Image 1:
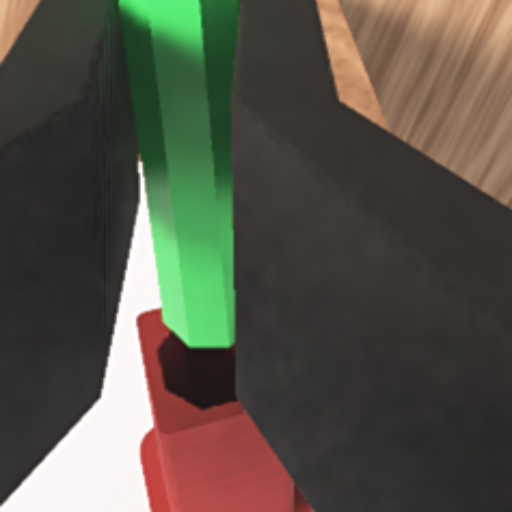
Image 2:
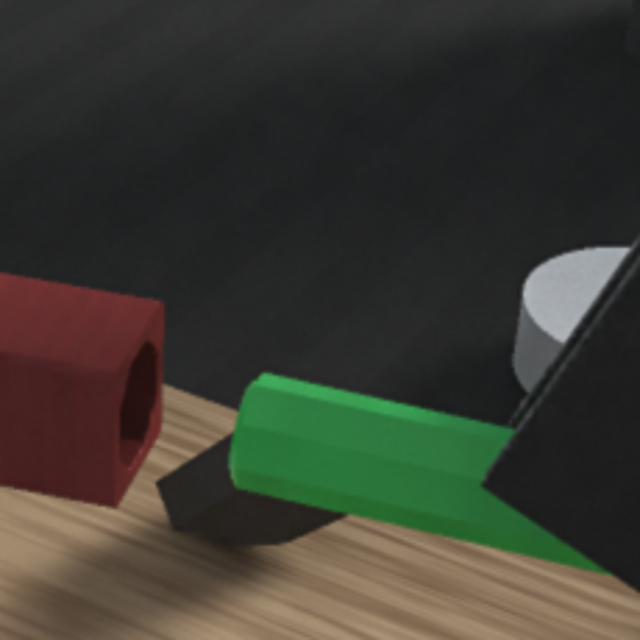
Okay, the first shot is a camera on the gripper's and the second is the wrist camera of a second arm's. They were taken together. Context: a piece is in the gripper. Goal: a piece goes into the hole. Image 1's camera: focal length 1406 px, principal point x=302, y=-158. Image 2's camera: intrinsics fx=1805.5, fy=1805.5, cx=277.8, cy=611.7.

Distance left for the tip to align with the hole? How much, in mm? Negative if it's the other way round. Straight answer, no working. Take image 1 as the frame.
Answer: +0.5

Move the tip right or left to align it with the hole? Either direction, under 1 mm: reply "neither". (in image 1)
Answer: neither

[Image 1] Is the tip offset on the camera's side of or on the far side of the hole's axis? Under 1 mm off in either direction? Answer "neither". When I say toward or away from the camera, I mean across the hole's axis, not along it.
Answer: neither

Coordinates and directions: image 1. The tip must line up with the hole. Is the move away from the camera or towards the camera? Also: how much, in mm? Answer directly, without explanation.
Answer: Towards, 0.1 mm

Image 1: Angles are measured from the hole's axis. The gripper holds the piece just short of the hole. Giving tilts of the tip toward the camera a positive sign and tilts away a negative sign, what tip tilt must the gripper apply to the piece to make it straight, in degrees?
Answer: -3°

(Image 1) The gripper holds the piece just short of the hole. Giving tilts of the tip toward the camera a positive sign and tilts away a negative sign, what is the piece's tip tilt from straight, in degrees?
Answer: +3°
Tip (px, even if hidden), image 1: x=212, y=307
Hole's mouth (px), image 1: x=211, y=355
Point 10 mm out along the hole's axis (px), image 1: x=206, y=300
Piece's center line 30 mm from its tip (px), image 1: x=190, y=84
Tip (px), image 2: x=243, y=428
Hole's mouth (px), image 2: x=139, y=405
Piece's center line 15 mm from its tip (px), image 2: x=435, y=473
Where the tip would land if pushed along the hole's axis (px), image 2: x=137, y=408
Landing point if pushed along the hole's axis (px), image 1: x=216, y=353
